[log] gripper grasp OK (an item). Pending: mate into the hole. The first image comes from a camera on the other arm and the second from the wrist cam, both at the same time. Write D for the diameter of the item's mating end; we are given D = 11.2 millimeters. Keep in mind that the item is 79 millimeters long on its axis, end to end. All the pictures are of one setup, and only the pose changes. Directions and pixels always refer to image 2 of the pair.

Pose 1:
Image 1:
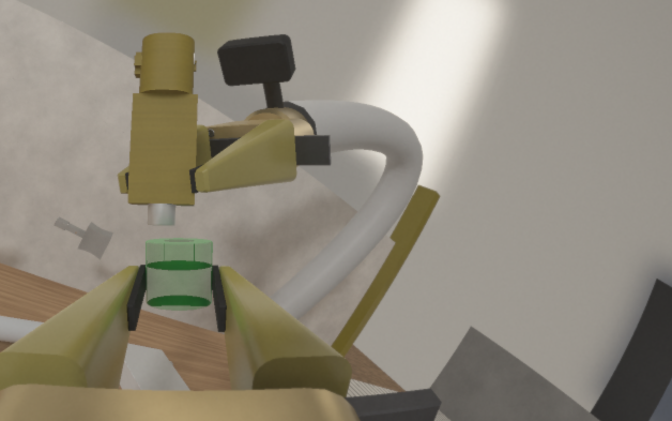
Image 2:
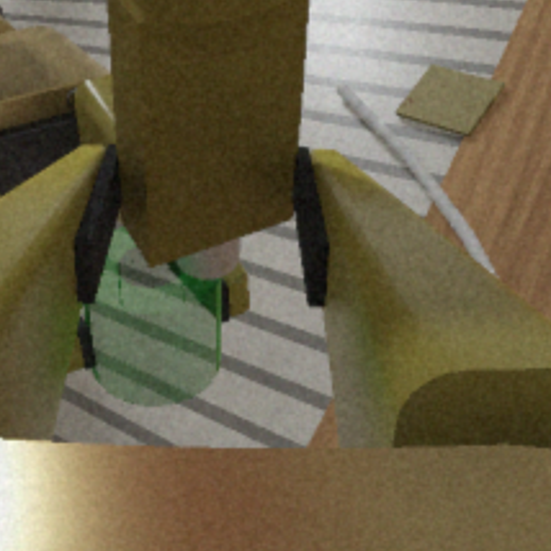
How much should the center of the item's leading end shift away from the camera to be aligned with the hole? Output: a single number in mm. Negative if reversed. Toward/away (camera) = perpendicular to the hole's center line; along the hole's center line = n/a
4
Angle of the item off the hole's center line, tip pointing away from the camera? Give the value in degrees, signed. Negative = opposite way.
4
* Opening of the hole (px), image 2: (150, 265)
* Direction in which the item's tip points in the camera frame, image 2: [-0.01, 0.76, 0.65]

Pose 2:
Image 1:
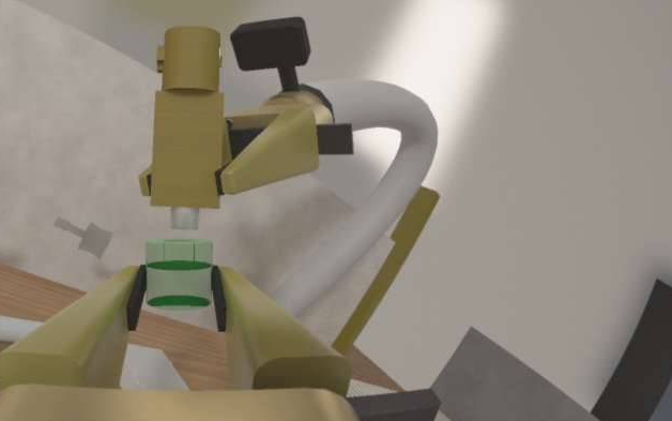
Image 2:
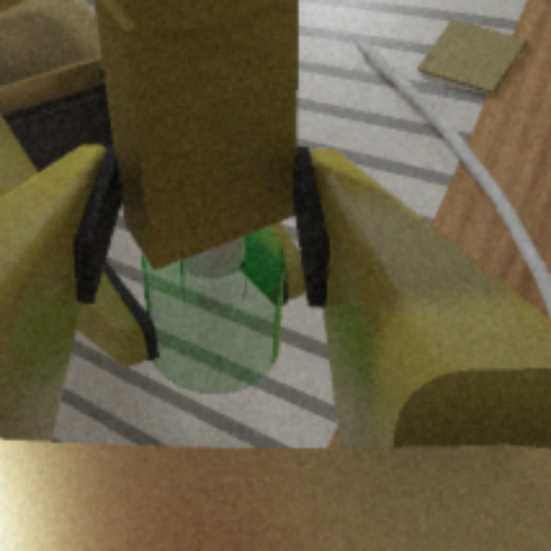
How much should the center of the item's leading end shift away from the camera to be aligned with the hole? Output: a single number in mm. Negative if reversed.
4
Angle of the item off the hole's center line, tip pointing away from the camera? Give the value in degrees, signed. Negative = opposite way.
1
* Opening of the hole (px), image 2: (213, 256)
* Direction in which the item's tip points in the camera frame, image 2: [0.04, 0.75, 0.66]

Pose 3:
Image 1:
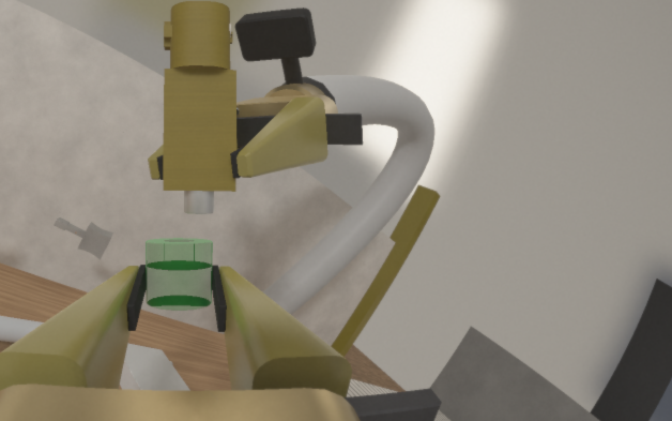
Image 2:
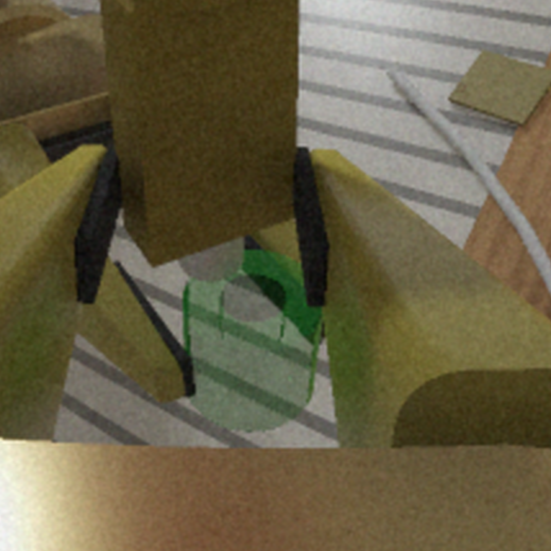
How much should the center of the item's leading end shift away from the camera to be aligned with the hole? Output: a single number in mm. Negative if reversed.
1
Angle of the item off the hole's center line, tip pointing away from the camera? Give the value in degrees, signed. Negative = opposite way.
-3
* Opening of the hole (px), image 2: (253, 297)
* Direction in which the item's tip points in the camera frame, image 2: [0.03, 0.80, 0.60]

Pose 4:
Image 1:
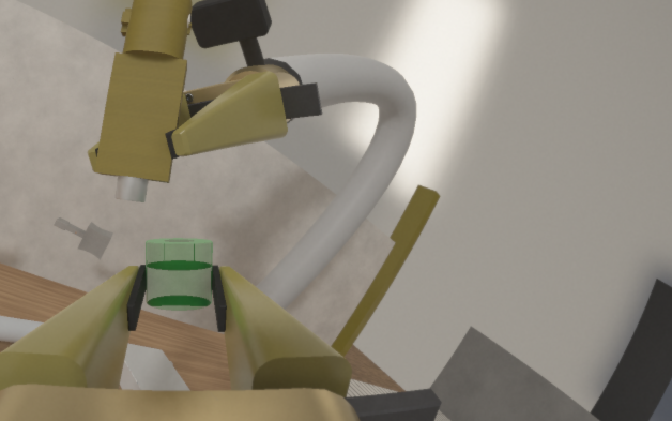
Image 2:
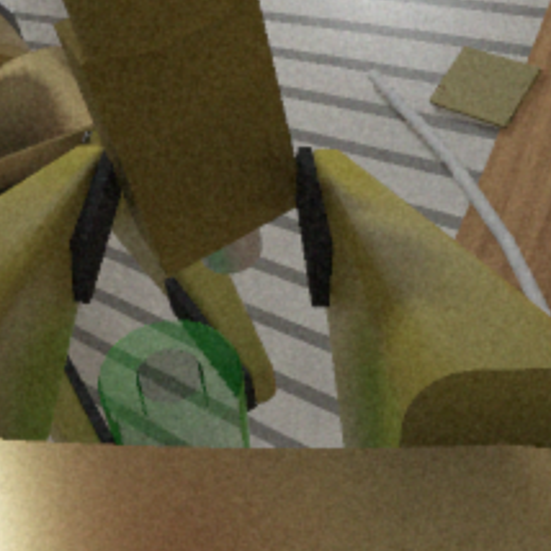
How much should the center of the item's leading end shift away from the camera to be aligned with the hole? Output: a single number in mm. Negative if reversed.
-13
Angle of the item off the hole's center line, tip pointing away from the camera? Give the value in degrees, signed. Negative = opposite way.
2
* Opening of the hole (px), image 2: (169, 375)
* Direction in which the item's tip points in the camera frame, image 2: [0.21, 0.68, 0.70]
